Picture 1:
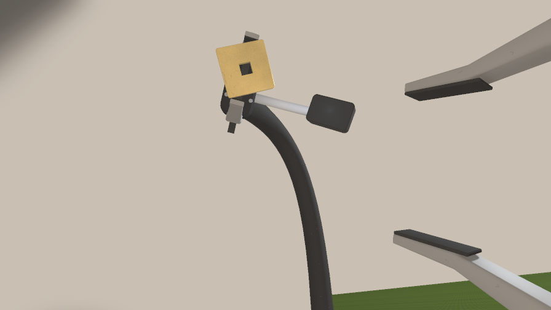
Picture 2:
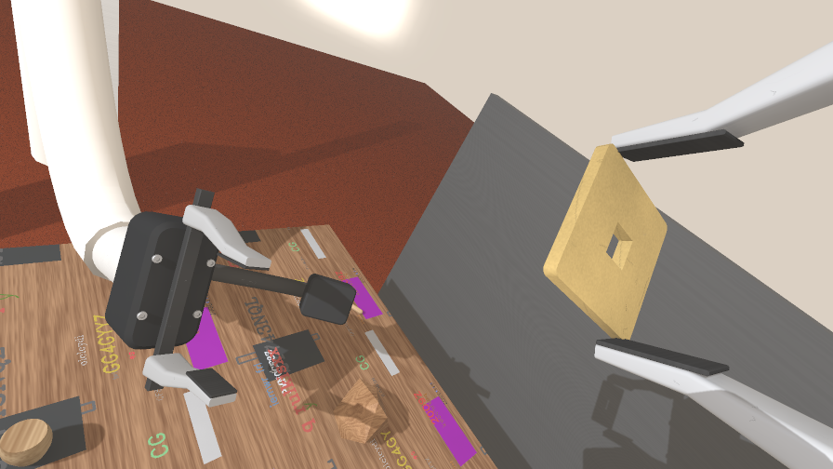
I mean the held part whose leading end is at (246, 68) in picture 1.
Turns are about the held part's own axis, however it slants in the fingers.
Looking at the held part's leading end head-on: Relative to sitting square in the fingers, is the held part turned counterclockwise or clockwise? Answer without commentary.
counterclockwise
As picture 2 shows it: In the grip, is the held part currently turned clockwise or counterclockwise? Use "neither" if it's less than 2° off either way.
clockwise
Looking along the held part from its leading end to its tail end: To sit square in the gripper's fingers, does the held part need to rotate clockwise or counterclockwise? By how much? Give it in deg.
28° clockwise
